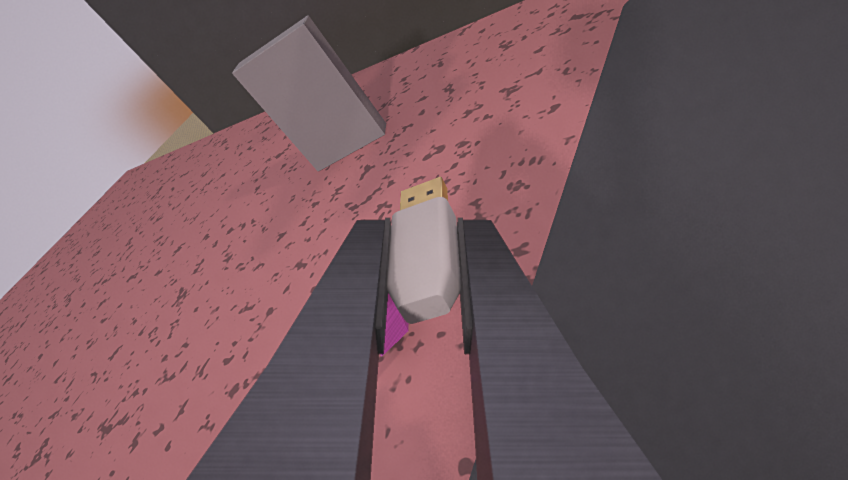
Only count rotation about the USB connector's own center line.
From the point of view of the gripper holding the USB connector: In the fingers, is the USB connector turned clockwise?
No
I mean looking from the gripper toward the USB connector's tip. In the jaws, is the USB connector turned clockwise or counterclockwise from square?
Counterclockwise
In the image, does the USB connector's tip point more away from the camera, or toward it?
Away
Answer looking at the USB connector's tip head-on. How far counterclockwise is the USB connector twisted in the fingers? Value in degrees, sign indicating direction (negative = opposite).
-24
